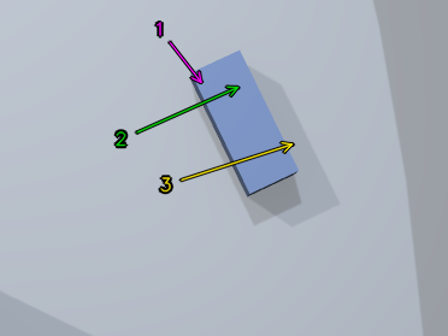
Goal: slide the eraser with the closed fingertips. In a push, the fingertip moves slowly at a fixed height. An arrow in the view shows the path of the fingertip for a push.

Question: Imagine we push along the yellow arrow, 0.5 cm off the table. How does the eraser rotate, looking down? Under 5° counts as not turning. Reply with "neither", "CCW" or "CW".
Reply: CCW
